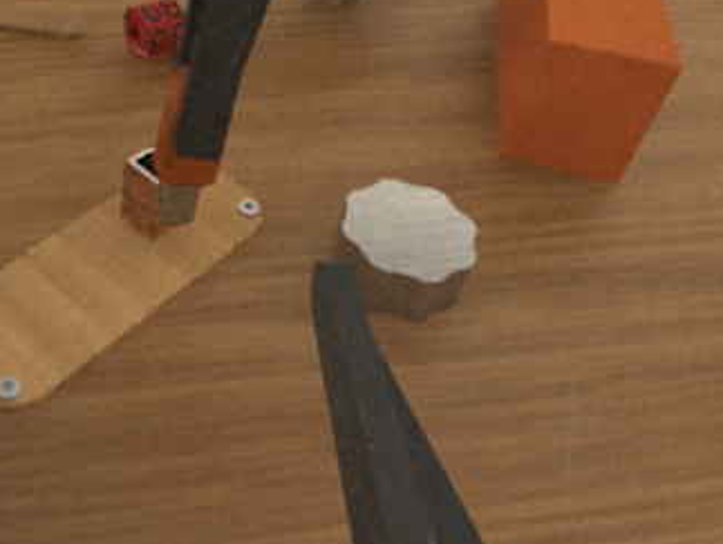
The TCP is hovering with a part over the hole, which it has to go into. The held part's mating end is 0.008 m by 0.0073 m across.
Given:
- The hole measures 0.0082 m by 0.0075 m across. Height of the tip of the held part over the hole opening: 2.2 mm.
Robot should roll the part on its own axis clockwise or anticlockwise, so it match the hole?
anticlockwise
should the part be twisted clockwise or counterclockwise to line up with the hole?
counterclockwise
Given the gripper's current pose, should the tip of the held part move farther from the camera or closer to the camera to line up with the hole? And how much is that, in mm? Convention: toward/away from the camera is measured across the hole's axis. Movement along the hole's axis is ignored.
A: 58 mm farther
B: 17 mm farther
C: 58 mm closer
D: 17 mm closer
B
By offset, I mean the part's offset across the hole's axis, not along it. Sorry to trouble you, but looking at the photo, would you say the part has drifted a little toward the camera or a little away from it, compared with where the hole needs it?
toward
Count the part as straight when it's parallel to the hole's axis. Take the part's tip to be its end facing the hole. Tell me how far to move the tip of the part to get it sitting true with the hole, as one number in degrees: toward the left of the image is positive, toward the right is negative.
-5.0°
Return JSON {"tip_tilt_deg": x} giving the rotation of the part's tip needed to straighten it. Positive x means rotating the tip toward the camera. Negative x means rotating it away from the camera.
{"tip_tilt_deg": -8.2}
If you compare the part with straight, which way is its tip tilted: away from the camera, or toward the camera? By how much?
Toward the camera, 8.2 degrees
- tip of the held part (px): (173, 214)
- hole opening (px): (157, 163)
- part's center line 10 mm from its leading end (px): (182, 177)
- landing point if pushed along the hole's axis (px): (172, 221)
